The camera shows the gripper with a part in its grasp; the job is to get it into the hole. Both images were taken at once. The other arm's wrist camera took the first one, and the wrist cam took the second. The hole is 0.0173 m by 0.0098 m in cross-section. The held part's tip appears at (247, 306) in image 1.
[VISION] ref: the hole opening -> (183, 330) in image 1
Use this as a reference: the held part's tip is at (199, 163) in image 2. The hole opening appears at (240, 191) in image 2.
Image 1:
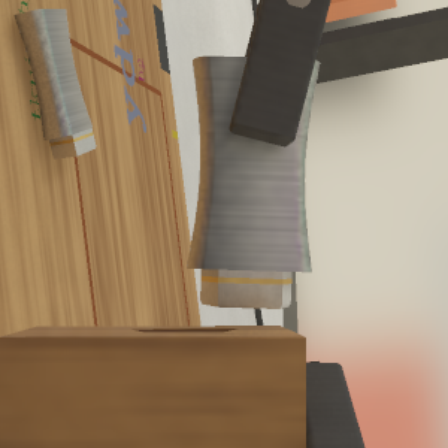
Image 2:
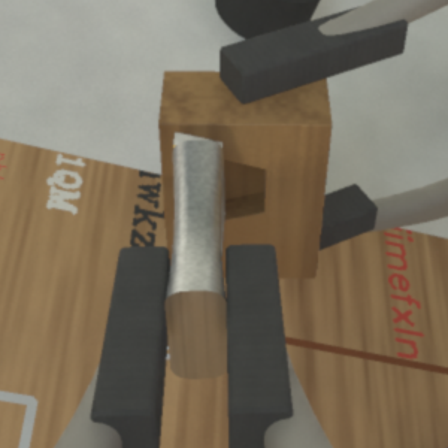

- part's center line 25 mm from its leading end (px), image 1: (252, 153)
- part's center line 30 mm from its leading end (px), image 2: (198, 288)
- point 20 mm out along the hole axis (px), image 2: (240, 271)
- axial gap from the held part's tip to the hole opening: 3 mm
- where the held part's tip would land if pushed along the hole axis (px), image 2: (200, 150)
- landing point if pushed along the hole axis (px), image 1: (247, 328)
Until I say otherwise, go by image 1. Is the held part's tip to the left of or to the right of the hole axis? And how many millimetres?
right, 10 mm
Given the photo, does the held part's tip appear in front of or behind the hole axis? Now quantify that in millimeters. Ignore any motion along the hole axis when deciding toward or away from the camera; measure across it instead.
behind, 8 mm
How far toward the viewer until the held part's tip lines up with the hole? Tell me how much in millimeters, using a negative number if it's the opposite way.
+8
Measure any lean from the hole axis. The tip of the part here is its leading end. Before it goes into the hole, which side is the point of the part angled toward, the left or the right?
It's angled toward the left.
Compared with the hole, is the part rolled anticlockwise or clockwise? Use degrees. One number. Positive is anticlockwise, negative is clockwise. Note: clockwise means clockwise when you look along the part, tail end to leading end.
+1
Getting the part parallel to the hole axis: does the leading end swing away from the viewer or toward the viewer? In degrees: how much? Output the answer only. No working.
toward, 1°
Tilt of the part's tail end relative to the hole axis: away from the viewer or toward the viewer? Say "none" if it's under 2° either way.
none
